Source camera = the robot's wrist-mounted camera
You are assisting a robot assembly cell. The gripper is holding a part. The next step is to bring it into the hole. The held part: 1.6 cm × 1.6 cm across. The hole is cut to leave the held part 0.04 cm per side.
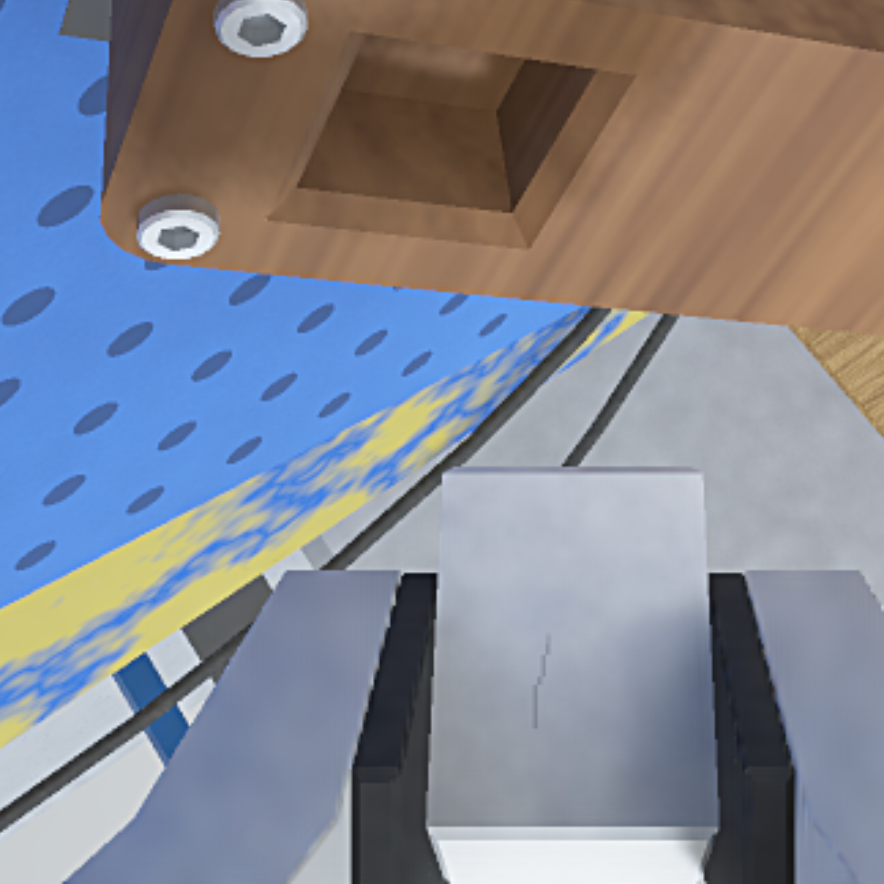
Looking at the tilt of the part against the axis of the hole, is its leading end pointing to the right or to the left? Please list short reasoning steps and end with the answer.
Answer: Leading end at (572, 507)
20 mm back along its center line: (572, 851)
If it were straight, that would be at (626, 834)
The difference has a component of 54.9 px to the left
At about 17.36 px/mm, that's 54.9 / 17.36 = 3.2 mm
Its rear end leans asin(3.2 / 20) = 9° that way, so its leading end points to the right
So: right
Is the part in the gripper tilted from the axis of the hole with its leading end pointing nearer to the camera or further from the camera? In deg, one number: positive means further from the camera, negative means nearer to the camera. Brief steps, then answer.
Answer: If it were straight, the part would be seen about 64° from end-on
It's seen about 71° from end-on
Its rear end leans 71 - 64 = 7° further from the camera, so its leading end points nearer to the camera
So: -7
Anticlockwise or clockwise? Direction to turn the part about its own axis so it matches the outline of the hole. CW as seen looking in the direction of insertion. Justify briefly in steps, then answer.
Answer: Across its leading end, its midline runs from (459, 507) to (685, 507)
Matched to the hole, that would run from (466, 492) to (674, 522)
So it's rolled about 23° anticlockwise
So: clockwise
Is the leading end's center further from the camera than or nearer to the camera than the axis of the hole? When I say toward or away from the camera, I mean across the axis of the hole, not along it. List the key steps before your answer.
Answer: Leading end at (572, 507), hole at (447, 149)
Gap along the axis ≈ 22.6 mm
Pushed straight in, it lands at (526, 226)
Its miss has a component of 88.0 px further from the camera
Scale that way ≈ 8.32 px/mm
Offset = 88.0 / 8.32 = 10.6 mm
So: further
